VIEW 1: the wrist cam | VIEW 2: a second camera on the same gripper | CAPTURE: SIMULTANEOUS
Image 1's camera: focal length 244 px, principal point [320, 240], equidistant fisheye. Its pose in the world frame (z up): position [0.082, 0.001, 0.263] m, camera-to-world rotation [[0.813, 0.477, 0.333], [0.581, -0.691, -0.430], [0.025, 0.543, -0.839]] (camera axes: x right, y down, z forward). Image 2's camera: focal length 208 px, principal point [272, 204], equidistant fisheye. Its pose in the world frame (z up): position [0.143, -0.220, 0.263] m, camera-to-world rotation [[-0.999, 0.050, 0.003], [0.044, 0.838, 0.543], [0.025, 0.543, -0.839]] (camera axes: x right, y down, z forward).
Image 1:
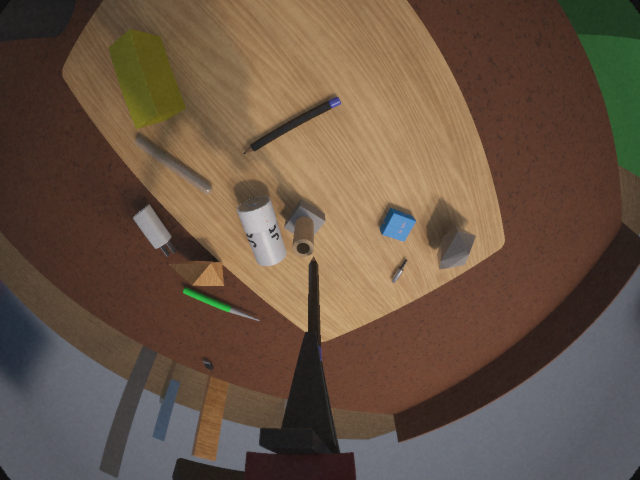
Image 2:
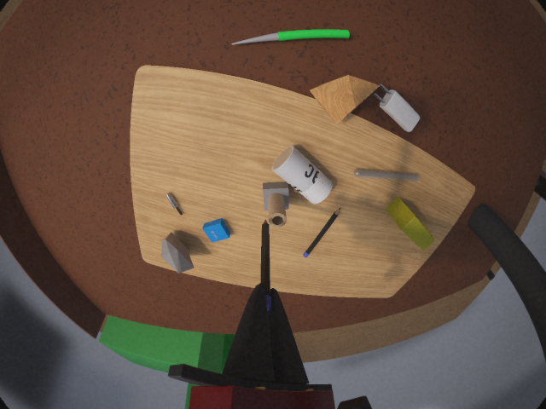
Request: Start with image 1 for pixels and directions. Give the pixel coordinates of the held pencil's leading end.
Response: [313, 256]
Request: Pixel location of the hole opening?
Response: [303, 248]
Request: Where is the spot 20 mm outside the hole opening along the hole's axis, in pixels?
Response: [302, 263]
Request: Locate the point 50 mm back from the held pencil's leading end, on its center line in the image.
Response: [313, 301]
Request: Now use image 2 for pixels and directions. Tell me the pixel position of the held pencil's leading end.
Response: [265, 219]
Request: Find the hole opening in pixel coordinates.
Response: [277, 220]
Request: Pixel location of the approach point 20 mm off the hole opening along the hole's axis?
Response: [278, 233]
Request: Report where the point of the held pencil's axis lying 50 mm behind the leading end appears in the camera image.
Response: [265, 257]
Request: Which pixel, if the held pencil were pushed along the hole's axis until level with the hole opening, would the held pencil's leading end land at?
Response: [265, 219]
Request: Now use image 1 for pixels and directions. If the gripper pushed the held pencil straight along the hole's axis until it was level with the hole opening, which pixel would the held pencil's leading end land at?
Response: [313, 256]
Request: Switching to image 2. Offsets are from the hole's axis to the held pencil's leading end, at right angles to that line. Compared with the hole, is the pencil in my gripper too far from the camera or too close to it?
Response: It's too close to the camera.
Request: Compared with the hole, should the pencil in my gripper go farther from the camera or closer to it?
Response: It should go farther from the camera.
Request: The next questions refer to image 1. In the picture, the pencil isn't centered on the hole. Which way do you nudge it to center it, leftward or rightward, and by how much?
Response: Leftward, 8.7 mm
